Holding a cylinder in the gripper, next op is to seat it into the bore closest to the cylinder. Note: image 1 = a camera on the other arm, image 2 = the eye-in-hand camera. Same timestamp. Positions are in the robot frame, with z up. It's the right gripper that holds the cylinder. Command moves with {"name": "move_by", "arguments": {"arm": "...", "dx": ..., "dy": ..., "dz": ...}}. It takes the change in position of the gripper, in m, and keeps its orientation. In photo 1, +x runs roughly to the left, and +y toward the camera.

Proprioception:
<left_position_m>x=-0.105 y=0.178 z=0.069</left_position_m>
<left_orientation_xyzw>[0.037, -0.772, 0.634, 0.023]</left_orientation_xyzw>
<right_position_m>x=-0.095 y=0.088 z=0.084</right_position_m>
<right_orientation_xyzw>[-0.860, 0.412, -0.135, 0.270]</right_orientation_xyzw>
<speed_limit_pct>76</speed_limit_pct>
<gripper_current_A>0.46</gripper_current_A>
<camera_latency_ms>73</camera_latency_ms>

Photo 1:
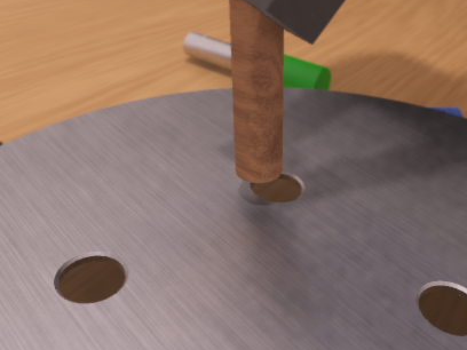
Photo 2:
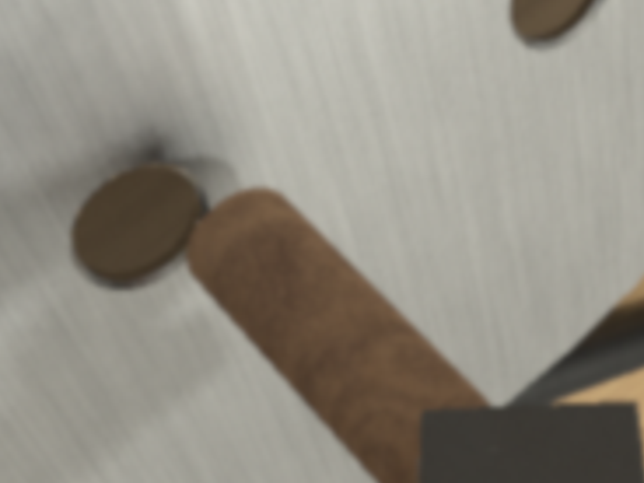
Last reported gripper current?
0.46 A
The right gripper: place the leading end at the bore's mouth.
{"name": "move_by", "arguments": {"arm": "right", "dx": -0.006, "dy": -0.005, "dz": -0.008}}
